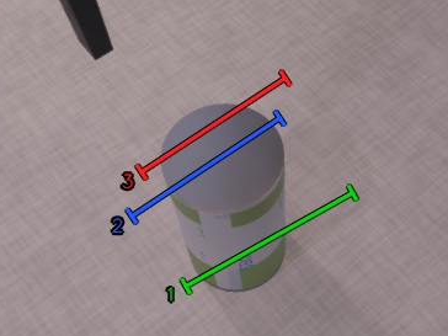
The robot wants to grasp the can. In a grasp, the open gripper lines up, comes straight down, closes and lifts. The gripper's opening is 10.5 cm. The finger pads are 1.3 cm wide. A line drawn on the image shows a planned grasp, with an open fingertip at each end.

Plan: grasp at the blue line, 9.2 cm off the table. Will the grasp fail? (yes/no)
no
